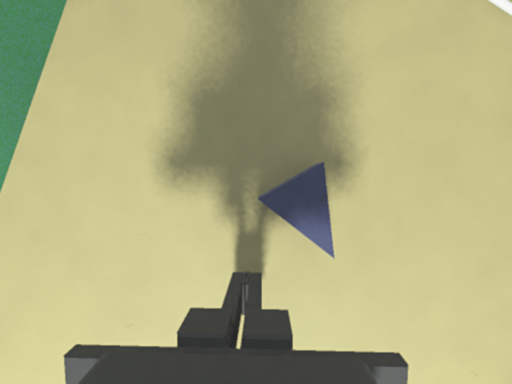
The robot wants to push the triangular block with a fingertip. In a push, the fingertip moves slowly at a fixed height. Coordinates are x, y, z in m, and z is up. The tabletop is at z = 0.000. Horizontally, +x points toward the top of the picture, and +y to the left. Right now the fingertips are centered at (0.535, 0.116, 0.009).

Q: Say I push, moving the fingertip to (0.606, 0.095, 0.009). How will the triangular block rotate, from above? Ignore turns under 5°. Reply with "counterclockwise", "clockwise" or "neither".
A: clockwise
